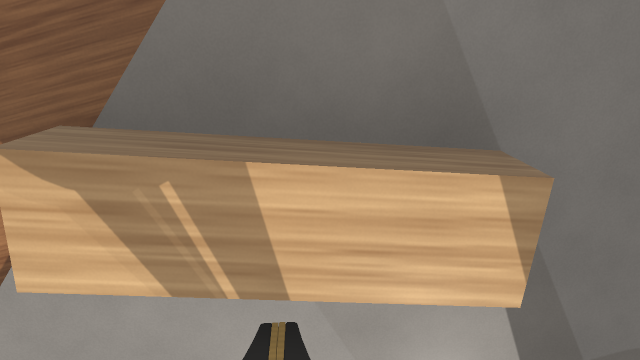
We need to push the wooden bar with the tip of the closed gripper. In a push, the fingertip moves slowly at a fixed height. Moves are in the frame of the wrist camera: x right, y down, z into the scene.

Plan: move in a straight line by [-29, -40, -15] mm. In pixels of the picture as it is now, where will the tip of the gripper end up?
[185, 219]

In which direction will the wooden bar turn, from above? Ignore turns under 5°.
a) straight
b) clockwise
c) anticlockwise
b

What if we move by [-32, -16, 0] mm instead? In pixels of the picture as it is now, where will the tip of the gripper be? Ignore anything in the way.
[191, 282]

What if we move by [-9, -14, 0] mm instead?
[253, 287]

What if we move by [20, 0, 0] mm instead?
[335, 326]
